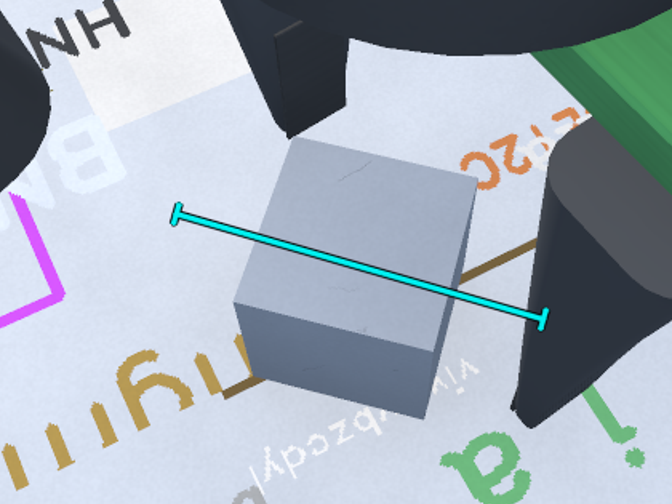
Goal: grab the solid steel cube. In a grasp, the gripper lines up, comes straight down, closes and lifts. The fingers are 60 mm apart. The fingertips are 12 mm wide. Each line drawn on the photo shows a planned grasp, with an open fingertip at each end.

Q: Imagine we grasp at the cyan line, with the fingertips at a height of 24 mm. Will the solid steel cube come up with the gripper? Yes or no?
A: Yes
